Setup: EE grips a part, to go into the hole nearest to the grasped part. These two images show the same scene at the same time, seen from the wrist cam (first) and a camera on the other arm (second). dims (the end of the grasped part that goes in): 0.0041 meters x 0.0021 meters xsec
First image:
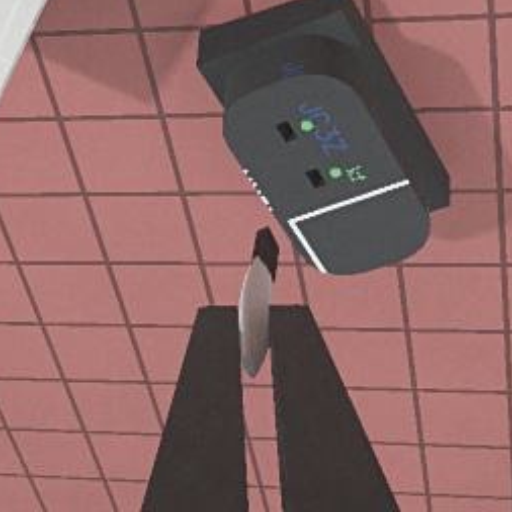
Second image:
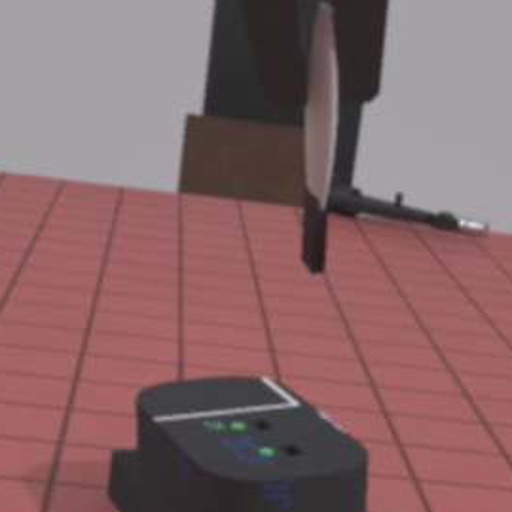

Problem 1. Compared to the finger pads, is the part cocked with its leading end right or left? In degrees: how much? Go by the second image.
left, 7°
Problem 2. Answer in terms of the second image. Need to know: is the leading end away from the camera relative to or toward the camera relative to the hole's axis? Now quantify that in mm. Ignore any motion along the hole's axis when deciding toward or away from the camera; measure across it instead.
toward, 2.2 mm
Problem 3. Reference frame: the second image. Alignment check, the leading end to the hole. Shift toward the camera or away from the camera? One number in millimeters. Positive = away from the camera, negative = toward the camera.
2.2
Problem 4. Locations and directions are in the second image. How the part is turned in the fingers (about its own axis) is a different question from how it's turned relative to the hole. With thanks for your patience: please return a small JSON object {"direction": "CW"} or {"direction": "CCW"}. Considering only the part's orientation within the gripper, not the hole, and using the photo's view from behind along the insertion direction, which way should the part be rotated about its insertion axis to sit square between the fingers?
{"direction": "CW"}
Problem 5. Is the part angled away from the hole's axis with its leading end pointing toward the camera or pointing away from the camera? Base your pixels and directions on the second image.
away
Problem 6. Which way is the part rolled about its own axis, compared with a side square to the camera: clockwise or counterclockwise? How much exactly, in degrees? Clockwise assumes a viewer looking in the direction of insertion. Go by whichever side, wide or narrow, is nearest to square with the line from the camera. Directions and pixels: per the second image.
Can't tell exactly from this view: probably between 3° counterclockwise and 34° counterclockwise. I'd look again from closer, or from another side.
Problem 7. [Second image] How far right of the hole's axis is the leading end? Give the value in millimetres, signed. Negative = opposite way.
2.5
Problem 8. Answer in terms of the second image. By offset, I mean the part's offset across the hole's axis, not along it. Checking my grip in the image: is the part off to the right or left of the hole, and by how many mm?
Right, 2.5 mm
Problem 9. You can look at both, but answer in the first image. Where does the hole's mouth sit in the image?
[286, 131]
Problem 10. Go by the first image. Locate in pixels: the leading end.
[268, 238]
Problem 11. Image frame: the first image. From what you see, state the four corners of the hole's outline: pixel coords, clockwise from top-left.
[274, 125], [287, 120], [298, 138], [285, 142]
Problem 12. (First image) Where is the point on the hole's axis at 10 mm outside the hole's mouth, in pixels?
[286, 169]
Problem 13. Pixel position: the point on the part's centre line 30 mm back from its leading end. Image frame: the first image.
[253, 331]
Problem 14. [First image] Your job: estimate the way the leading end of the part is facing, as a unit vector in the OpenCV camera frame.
[0.09, -0.22, 0.97]
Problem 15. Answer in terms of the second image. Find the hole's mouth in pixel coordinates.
[291, 450]
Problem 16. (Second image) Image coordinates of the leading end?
[312, 266]
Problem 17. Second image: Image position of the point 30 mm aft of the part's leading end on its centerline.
[322, 73]
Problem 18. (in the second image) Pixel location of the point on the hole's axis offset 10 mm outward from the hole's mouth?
[292, 386]
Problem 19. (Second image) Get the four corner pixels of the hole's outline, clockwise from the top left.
[278, 446], [293, 444], [304, 454], [289, 456]
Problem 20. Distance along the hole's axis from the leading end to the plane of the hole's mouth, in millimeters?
28.8 mm
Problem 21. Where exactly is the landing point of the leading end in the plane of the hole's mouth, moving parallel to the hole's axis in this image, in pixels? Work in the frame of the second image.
[308, 456]
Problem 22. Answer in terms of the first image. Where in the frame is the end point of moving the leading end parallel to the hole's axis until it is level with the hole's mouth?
[272, 122]
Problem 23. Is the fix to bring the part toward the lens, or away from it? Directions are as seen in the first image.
Away from the lens, 2.0 mm.
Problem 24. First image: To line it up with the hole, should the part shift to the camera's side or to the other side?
the other side
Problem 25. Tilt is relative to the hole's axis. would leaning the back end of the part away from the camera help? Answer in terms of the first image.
yes
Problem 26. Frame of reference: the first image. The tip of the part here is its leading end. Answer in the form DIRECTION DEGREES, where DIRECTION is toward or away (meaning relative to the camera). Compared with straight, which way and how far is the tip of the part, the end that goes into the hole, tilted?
away 21
